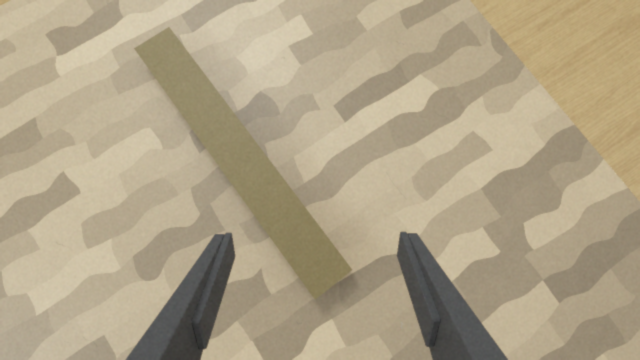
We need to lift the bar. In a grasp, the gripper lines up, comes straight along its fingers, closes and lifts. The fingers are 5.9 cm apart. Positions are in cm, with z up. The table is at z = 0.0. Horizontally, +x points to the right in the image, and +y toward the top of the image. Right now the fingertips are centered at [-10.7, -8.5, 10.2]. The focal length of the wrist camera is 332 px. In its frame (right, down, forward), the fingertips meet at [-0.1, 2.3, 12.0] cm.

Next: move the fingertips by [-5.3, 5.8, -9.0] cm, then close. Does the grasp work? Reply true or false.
false

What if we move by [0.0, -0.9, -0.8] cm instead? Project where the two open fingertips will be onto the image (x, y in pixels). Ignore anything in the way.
[238, 269] and [394, 267]

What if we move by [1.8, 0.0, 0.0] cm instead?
[283, 244] and [446, 243]

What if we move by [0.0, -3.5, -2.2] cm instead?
[242, 333] and [389, 332]

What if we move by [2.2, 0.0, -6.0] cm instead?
[302, 246] and [412, 245]
